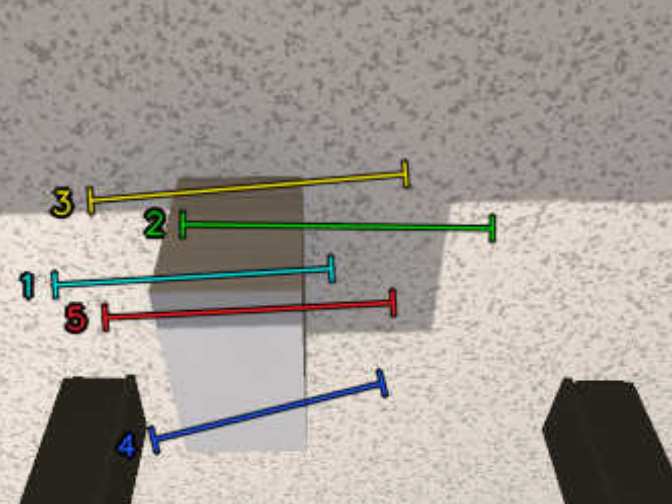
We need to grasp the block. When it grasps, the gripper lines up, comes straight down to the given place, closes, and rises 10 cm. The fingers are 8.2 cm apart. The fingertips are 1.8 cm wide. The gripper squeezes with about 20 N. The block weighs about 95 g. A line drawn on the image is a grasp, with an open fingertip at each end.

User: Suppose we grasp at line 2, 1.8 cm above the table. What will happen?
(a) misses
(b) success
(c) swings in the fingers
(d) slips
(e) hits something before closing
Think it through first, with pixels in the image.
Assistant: Open fingertips: [182, 224] and [492, 228]
Way in: a finger hits the block at [163, 291].
Answer: e
